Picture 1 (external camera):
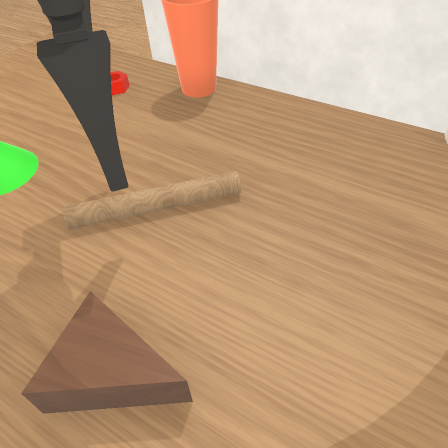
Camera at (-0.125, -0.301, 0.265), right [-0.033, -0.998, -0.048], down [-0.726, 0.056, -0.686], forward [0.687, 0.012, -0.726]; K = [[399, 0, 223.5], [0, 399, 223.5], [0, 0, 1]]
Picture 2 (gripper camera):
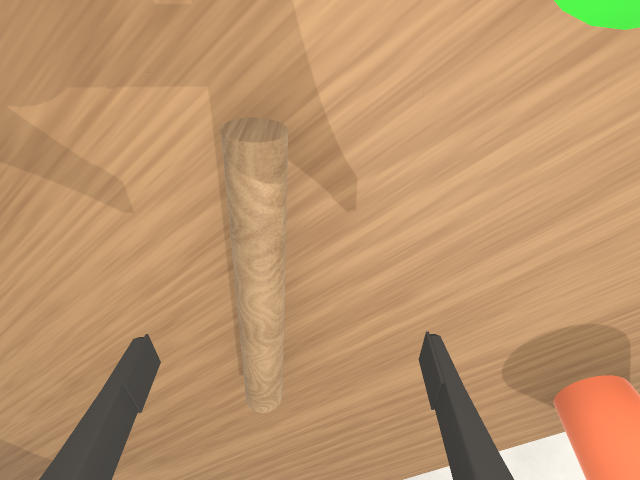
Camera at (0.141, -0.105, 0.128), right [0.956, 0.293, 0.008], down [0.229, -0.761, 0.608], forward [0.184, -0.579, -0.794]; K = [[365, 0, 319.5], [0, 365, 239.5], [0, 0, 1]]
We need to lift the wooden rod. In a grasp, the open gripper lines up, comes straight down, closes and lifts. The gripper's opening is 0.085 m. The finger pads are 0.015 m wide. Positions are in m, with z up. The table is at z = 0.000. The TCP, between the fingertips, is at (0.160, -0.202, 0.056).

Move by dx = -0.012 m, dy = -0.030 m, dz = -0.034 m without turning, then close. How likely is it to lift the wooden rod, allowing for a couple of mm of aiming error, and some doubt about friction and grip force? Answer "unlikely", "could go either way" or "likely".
unlikely
